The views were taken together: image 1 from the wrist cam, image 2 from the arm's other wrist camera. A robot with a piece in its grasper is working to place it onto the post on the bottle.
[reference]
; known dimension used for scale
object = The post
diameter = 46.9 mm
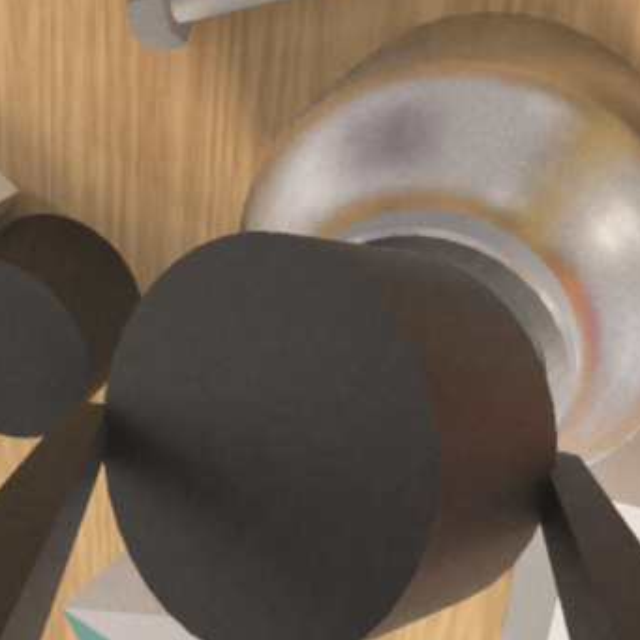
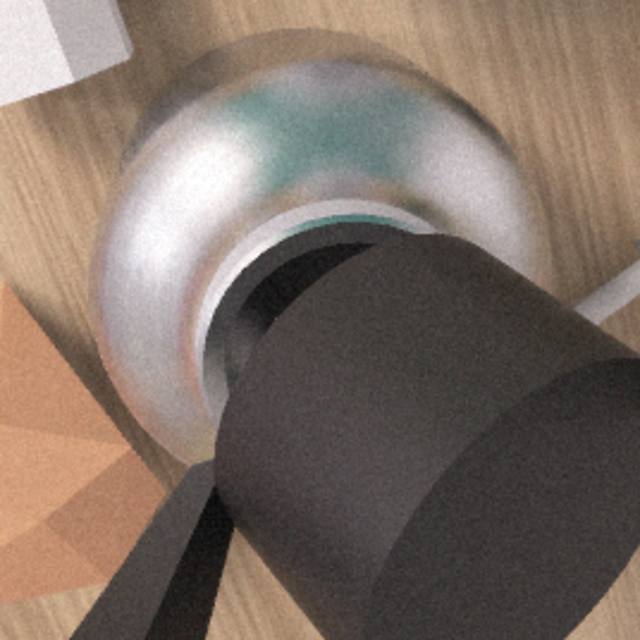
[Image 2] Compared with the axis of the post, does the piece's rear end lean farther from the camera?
Yes
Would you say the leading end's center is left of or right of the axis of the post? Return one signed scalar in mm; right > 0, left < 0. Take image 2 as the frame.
1.8
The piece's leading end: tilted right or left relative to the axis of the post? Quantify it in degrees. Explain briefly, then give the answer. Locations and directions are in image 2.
Leading end at (374, 397)
30 mm back along its center line: (523, 534)
If it were straight, that would be at (416, 514)
The difference has a component of 99.1 px right
At about 8.64 px/mm, that's 99.1 / 8.64 = 11.5 mm
Its rear end leans asin(11.5 / 30) = 23° that way, so its leading end points left
Answer: 23° left
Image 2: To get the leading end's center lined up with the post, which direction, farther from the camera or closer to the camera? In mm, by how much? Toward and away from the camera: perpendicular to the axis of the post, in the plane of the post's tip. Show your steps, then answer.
Image 2: leading end at (374, 397), post at (350, 361)
Image 1: leading end at (386, 425), post at (420, 368)
Let g be the gap along the axis, d the offset away from image 2's camera, and s the offset to the right in image 2
s ≈ 1.8 mm
In image 2 it looks 5.7 mm out along the axis: 0.42 g + 0.91 d - 0.01 s = 5.7
In image 1 it looks 9.5 mm out along the axis: 0.5 g - 0.85 d + 0.17 s = 9.5
Solving: g = 16.3 mm, d = -1.2 mm
Answer: 1.2 mm farther
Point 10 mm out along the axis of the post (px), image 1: (407, 399)
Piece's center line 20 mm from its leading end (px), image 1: (305, 435)
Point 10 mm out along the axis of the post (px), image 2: (359, 389)
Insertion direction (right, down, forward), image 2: [-0.14, -0.27, 0.95]
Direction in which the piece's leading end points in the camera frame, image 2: [-0.58, -0.43, 0.69]
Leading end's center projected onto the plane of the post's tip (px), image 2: (358, 351)
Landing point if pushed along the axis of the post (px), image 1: (408, 372)
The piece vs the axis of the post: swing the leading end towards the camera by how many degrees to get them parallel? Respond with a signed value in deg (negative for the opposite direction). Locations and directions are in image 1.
17
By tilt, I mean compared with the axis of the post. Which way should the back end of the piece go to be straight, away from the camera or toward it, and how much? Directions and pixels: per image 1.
Away from the camera, 17 degrees.
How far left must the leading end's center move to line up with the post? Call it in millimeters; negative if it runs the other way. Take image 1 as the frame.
-1.5
